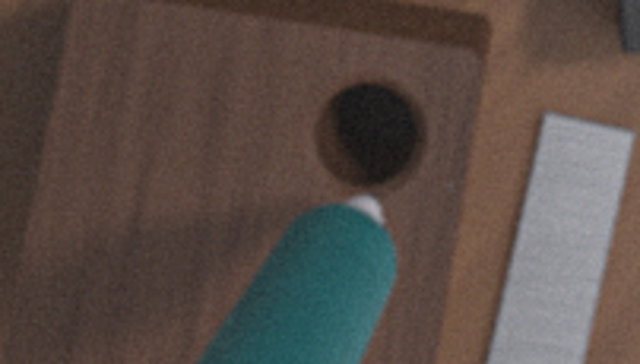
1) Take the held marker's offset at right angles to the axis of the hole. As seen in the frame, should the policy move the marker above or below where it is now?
Above
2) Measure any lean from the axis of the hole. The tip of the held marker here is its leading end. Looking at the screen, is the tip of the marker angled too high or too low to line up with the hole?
Too high
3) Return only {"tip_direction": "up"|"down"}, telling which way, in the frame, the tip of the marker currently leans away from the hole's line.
{"tip_direction": "up"}
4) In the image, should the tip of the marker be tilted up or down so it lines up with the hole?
down
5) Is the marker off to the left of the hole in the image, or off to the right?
It's off to the right.
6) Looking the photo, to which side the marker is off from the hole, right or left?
Right
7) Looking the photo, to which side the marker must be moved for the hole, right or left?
Left
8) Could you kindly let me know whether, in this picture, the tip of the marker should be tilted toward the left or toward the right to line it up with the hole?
The tip should be tilted toward the left.
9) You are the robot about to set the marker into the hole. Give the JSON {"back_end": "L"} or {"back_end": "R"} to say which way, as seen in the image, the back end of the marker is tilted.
{"back_end": "L"}
